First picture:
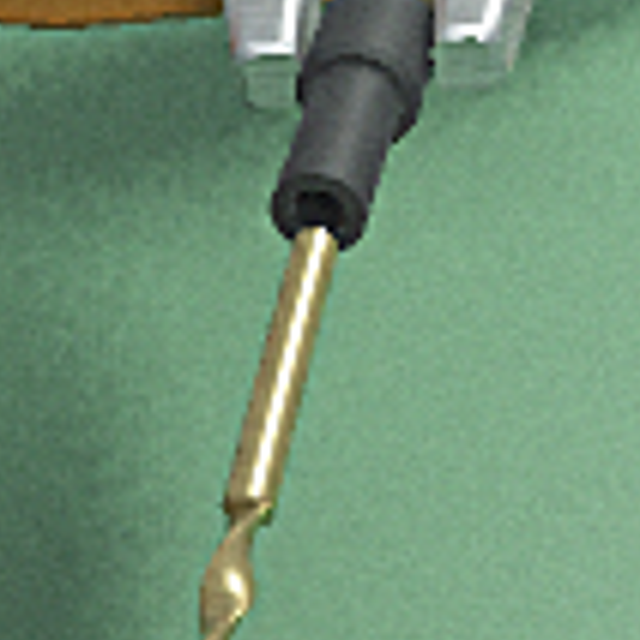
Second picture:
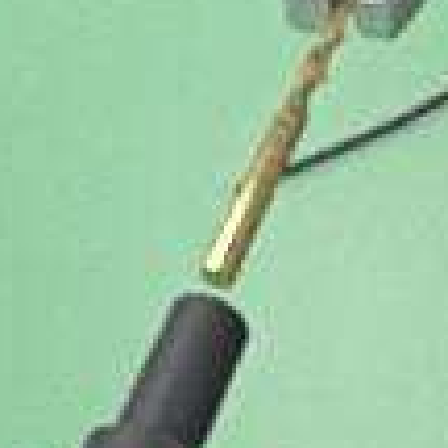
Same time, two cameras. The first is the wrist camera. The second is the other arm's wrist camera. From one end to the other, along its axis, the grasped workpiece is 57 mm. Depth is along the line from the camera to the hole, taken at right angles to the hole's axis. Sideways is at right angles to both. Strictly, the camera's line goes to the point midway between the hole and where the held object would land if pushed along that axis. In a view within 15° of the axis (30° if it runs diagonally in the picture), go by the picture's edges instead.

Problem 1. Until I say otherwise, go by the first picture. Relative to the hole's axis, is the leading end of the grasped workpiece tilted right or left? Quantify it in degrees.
2° left
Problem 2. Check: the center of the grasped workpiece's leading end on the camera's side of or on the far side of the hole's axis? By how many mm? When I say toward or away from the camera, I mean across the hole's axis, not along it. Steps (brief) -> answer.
The first picture: leading end at [316, 244], hole at [317, 214]
The second picture: leading end at [215, 278], hole at [210, 323]
Let g be the gap along the axis, d the offset away from the first picture's camera, and s the offset to the right in the first picture
s ≈ 0.6 mm
In the first picture it looks 2.1 mm out along the axis: 0.62 g + 0.78 d = 2.1
In the second picture it looks 3.9 mm out along the axis: 0.78 g - 0.4 d - 0.47 s = 3.9
Solving: g = 4.8 mm, d = -1.1 mm
So: 1.1 mm to the camera's side
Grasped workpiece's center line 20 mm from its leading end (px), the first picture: [264, 445]
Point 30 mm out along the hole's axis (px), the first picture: [225, 504]
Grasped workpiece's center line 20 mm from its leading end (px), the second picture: [278, 146]
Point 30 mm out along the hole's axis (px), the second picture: [305, 116]
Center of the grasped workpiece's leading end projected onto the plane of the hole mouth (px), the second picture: [198, 315]
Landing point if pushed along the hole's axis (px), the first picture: [328, 205]
